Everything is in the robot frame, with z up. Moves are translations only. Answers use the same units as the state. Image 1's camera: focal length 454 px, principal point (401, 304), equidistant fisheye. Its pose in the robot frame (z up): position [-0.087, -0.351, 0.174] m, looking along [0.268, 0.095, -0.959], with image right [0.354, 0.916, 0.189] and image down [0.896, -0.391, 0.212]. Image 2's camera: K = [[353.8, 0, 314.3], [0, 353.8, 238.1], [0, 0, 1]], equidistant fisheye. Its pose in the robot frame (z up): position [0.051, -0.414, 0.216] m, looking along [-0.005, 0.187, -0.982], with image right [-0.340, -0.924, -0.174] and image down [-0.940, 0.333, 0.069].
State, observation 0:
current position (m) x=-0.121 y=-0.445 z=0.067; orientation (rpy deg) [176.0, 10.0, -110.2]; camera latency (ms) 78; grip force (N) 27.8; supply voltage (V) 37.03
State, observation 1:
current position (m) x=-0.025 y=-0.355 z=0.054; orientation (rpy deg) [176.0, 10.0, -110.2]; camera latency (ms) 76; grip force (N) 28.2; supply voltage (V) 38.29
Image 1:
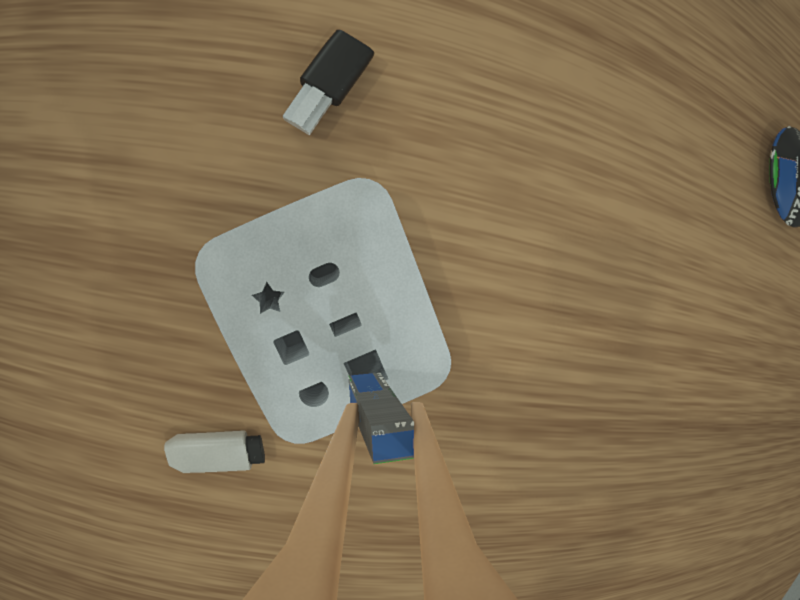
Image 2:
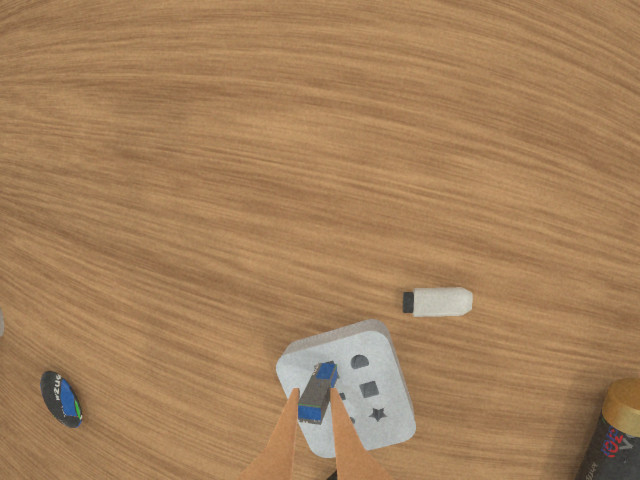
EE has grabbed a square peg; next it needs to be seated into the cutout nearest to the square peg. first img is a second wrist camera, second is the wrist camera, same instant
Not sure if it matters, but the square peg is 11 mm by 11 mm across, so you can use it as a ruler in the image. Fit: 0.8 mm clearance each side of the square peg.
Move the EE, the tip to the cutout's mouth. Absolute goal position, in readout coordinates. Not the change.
x=-0.028 y=-0.352 z=0.047
